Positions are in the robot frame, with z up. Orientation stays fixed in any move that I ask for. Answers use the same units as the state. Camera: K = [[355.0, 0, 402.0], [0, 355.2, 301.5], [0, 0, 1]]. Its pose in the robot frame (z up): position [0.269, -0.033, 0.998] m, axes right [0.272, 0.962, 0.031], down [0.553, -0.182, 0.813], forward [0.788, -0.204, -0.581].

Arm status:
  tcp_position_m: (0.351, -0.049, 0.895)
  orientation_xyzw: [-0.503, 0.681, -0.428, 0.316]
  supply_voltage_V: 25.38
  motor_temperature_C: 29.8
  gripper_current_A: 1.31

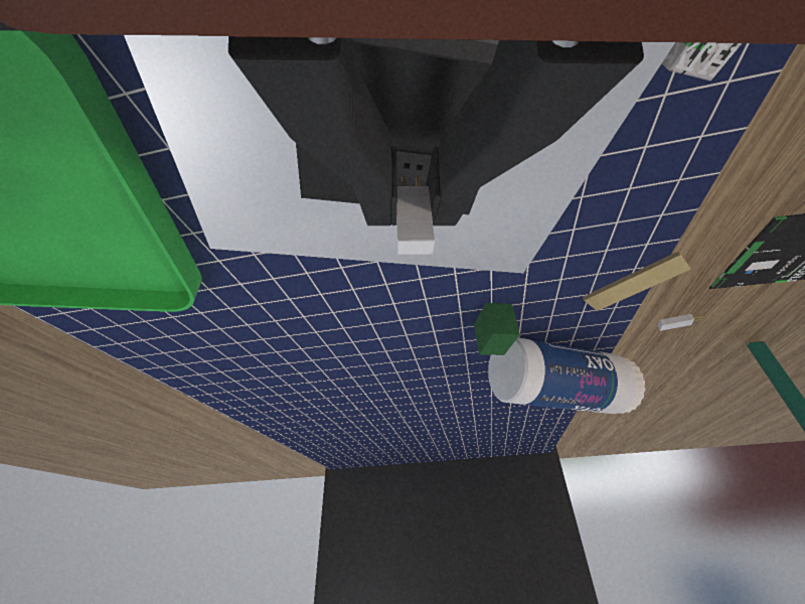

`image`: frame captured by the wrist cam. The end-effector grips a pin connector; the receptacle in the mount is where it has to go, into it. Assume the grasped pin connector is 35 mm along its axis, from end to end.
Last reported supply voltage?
25.38 V

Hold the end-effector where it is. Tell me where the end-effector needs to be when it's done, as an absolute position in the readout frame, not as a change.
(0.351, -0.049, 0.895)
